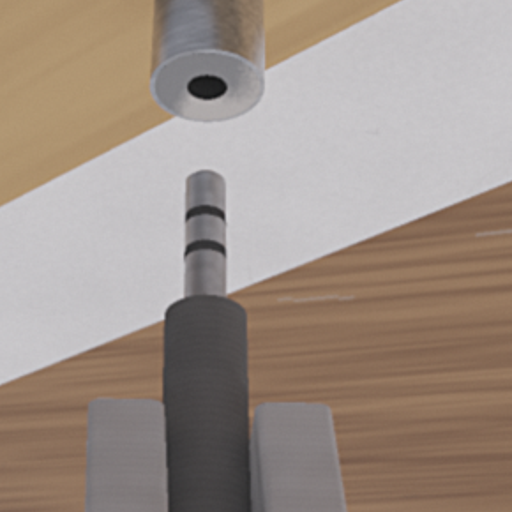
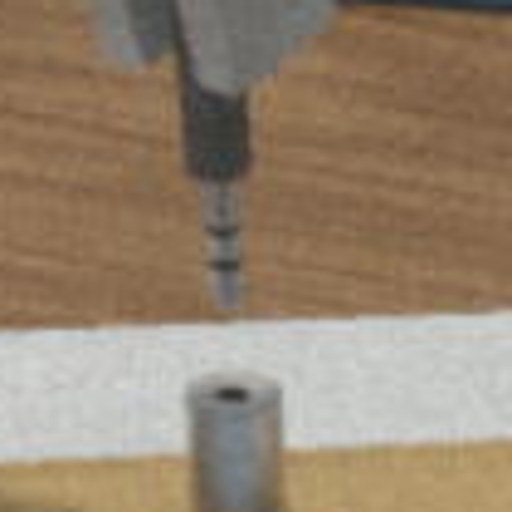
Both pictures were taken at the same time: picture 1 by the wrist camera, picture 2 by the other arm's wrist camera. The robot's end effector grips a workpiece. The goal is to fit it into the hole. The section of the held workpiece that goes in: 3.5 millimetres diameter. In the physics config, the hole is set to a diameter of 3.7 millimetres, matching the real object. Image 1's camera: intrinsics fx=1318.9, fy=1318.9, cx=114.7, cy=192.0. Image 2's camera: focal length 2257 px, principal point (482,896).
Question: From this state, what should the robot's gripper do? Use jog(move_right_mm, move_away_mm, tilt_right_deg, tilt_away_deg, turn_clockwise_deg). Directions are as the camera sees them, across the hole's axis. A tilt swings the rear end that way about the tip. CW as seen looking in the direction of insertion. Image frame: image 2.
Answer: jog(0.0, 0.0, 2, 1, 0)
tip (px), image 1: (205,177)
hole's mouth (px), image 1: (207,87)
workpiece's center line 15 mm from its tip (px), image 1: (205,327)
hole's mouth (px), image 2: (233,394)
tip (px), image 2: (229,303)
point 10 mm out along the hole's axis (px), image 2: (229,303)
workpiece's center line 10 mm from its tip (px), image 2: (222,208)
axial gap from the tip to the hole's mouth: 10.1 mm
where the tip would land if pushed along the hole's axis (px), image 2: (233,394)
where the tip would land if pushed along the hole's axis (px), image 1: (207,87)
